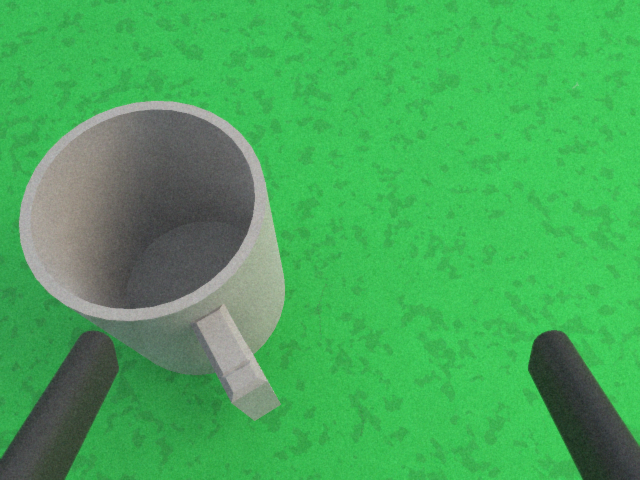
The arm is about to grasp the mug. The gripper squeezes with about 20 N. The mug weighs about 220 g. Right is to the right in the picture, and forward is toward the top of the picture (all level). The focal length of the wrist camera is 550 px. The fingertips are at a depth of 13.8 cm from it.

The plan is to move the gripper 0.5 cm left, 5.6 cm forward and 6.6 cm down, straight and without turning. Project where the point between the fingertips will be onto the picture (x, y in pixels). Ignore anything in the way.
(310, 247)

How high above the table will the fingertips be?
4.2 cm

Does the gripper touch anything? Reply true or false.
true
